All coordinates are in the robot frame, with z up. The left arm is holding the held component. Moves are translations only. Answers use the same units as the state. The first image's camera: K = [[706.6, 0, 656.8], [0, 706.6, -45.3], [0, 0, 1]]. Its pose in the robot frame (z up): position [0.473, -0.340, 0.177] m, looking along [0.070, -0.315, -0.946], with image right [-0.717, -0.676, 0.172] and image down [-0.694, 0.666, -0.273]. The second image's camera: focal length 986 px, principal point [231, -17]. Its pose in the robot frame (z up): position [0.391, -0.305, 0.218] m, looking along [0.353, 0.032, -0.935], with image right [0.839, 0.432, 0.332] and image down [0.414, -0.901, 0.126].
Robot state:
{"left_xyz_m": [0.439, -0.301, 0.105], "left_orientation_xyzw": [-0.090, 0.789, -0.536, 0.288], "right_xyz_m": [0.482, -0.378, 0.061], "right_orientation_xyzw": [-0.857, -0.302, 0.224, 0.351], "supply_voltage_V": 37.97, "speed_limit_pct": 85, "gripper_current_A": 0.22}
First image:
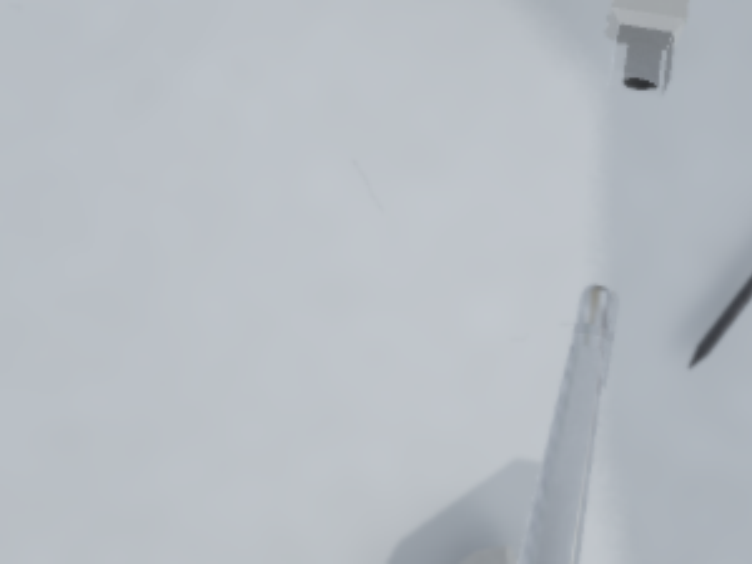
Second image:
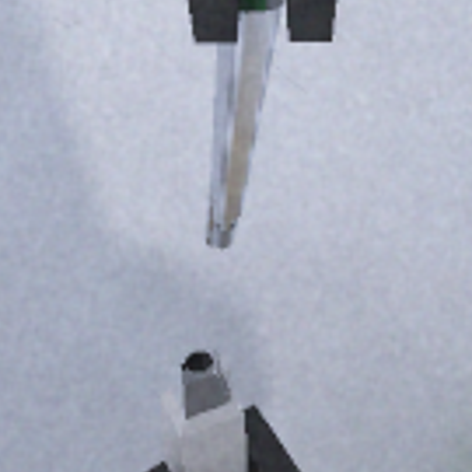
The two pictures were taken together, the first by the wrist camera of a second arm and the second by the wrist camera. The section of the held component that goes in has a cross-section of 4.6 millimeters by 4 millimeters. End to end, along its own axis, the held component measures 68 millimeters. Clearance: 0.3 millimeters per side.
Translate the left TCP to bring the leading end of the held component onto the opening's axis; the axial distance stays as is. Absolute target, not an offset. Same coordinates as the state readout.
[0.436, -0.301, 0.099]
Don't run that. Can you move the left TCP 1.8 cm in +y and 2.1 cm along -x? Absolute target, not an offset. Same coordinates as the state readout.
[0.418, -0.283, 0.105]
